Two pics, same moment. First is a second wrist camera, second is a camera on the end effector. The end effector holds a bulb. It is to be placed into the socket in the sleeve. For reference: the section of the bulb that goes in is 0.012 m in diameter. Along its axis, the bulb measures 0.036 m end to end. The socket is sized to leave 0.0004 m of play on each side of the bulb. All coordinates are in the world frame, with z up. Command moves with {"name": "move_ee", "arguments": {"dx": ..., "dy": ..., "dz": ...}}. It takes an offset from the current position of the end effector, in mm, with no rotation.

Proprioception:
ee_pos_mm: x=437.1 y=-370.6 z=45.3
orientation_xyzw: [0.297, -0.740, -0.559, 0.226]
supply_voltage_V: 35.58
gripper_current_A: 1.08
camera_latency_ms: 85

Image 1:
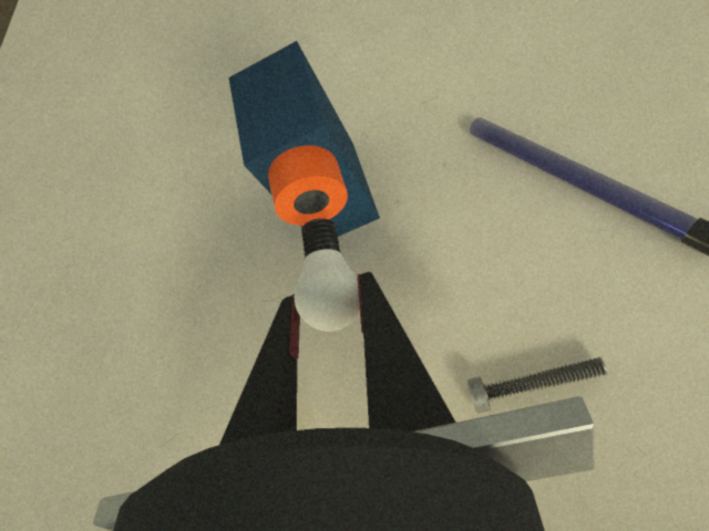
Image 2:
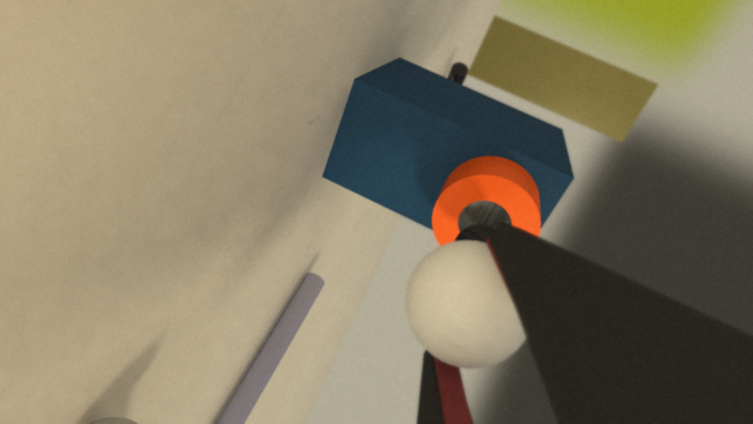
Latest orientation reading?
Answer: [0.297, -0.740, -0.559, 0.226]
